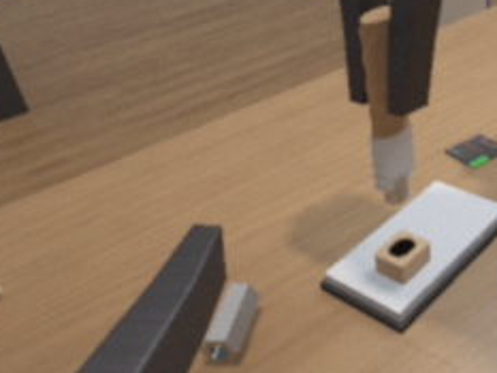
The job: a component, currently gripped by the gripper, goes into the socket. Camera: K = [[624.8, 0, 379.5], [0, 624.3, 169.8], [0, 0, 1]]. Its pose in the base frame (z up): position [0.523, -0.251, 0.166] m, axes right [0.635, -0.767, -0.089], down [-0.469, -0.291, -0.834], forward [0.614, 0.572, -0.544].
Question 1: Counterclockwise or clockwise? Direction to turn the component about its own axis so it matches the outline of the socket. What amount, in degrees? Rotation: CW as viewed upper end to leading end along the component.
Unclear from this view: somewhere between 24° clockwise and 4° counterclockwise. A closer look or another angle would help.
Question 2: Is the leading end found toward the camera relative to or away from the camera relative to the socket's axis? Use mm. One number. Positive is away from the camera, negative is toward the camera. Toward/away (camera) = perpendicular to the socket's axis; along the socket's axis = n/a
0
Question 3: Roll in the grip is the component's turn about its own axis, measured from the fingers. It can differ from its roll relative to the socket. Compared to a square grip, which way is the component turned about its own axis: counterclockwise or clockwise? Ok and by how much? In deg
Hard to tell from this view: probably between 21° clockwise and 7° counterclockwise. A closer look or another angle would help.
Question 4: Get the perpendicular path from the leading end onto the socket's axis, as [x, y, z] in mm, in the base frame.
[0.1, 0.0, 0.0]
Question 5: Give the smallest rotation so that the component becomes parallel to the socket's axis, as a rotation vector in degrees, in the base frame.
[0, 0, 0]
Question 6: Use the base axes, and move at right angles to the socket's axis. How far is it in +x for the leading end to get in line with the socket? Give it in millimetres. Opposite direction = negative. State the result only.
0
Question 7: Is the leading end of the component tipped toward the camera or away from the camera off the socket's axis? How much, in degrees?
0°
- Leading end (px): (397, 197)
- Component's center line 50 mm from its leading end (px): (386, 75)
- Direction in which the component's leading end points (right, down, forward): [0.09, 0.83, 0.55]
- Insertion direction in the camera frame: [0.09, 0.83, 0.54]
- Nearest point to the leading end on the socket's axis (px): (397, 197)
